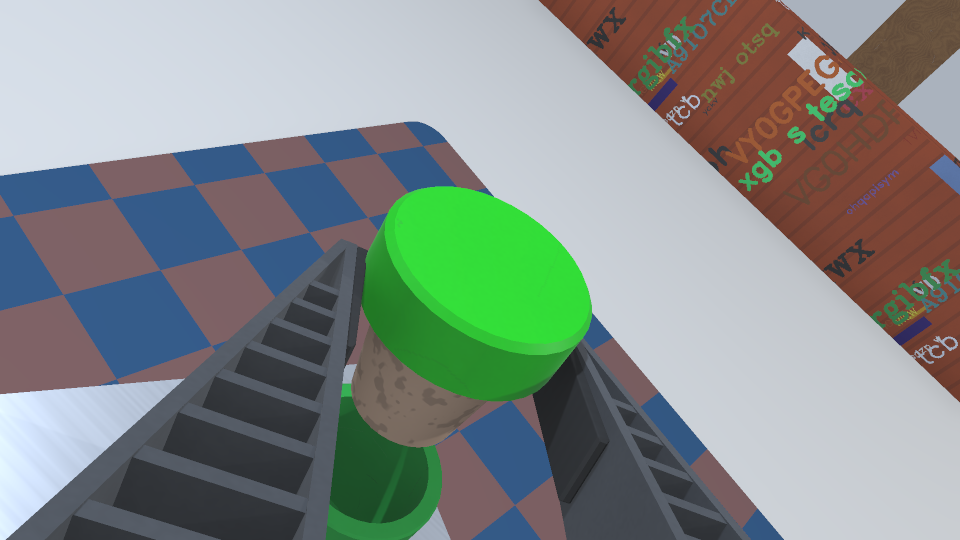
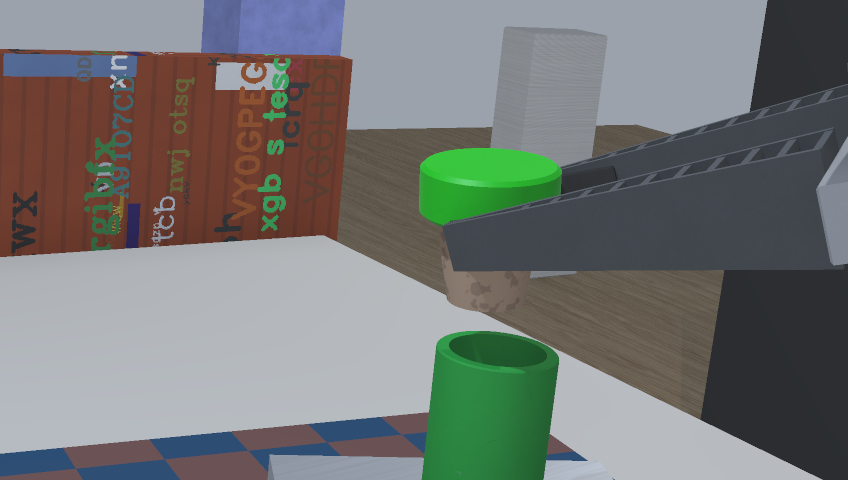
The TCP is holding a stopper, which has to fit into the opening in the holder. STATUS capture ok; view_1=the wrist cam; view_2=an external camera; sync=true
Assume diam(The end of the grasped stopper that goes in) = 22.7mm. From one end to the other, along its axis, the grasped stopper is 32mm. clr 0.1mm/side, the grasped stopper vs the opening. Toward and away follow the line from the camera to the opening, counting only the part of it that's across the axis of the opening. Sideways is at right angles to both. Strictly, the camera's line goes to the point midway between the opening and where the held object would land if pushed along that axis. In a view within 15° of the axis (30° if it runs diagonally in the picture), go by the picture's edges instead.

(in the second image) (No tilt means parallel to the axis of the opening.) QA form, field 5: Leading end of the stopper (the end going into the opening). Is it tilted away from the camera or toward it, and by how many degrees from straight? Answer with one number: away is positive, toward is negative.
4°
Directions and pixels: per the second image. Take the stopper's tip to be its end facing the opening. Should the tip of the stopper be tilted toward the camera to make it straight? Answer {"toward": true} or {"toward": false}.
{"toward": true}
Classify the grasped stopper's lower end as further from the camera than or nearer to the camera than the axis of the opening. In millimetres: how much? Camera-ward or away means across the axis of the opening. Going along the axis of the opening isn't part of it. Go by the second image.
1.6 mm further
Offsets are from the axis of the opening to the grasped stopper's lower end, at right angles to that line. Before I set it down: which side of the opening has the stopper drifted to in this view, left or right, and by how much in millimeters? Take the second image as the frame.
Left, 4.2 millimeters
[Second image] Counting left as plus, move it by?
-4.2 mm
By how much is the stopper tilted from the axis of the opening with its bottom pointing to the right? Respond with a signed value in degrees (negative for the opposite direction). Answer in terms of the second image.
4
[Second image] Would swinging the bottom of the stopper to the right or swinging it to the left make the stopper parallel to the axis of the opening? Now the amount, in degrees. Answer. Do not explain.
4° left
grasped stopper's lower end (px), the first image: [405, 398]
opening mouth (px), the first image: [366, 456]
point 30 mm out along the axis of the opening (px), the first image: [459, 353]
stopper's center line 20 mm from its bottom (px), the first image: [458, 316]
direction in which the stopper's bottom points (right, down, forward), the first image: [-0.44, 0.69, 0.57]
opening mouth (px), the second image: [497, 350]
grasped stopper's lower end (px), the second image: [485, 298]
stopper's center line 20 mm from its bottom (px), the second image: [489, 215]
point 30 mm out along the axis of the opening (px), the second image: [513, 224]
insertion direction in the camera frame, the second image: [-0.10, 0.96, 0.24]
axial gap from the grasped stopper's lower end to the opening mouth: 11.5 mm
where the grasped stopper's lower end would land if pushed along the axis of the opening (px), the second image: [480, 345]
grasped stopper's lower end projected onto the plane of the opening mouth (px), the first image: [373, 435]
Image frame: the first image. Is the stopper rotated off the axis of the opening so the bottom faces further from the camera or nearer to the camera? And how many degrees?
0°
